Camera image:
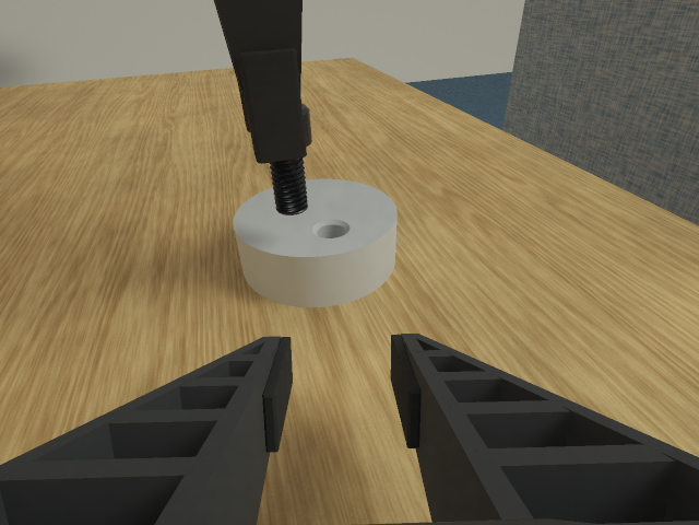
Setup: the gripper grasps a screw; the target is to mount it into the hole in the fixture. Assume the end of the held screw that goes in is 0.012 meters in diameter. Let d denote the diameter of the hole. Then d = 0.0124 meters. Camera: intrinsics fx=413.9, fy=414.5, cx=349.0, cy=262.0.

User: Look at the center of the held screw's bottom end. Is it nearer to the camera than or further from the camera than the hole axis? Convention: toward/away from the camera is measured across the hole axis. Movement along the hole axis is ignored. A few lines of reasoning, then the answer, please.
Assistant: Bottom at (292, 208), hole at (331, 228)
Gap along the axis ≈ 16.5 mm
Pushed straight in, it lands at (296, 246)
Its miss has a component of 14.8 px nearer to the camera
Scale that way ≈ 1.28 px/mm
Offset = 14.8 / 1.28 = 11.6 mm
=> Nearer

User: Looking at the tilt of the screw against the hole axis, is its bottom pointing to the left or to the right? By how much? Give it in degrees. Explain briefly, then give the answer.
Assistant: Bottom at (292, 208)
10 mm back along its center line: (289, 182)
If it were straight, that would be at (289, 182)
The difference has a component of 0.0 px to the left
At about 2.85 px/mm, that's 0.0 / 2.85 = 0.0 mm
Its rear end leans asin(0.0 / 10) = 0° that way
=> 0°

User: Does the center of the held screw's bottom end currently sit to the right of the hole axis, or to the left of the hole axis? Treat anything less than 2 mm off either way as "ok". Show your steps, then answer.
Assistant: Bottom at (292, 208), hole at (331, 228)
Gap along the axis ≈ 16.5 mm
Pushed straight in, it lands at (296, 246)
Its miss has a component of 35.7 px to the left
Scale that way ≈ 2.5 px/mm
Offset = 35.7 / 2.5 = 14.3 mm
=> Left

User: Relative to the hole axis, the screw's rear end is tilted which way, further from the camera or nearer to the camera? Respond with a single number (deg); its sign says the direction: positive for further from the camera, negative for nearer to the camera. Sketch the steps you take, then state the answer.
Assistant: If it were straight, the screw would be seen about 63° from end-on
It's seen about 63° from end-on
Its rear end leans 63 - 63 = 0°
=> 0
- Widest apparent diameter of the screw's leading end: 32 px
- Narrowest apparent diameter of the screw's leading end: 14 px
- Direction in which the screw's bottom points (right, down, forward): [0.03, 0.82, 0.57]
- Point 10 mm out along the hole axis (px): (329, 206)
